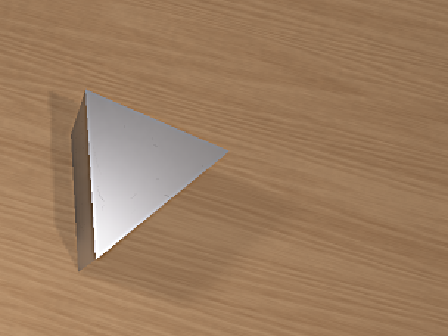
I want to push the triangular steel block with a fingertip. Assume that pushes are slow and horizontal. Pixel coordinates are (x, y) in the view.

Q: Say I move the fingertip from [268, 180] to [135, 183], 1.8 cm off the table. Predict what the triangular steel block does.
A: It slides, and turns counterclockwise by about 35° (seen from above).
